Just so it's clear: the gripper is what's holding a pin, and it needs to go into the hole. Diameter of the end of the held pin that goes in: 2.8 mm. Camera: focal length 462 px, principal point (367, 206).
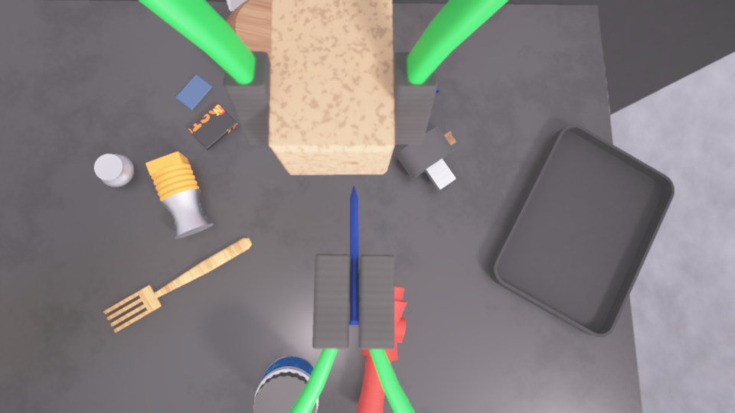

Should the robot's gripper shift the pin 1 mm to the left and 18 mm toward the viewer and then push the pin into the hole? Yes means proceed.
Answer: No. Swing the pin's back end 8° away from the viewer, pivoting on its tip. Then make that move, and slide it straight in.
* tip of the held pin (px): (353, 186)
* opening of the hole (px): (349, 163)
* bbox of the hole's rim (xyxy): [339, 161, 358, 166]
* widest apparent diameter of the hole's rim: 19 px
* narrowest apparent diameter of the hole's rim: 4 px
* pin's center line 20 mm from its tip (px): (354, 246)
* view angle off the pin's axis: 72°
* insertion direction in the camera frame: [-0.01, -0.99, 0.14]
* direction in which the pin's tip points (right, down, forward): [-0.01, -0.96, 0.27]
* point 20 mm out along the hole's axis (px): (349, 233)
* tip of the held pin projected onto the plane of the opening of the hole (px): (353, 176)
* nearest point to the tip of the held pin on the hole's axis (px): (349, 174)
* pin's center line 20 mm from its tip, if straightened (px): (354, 247)
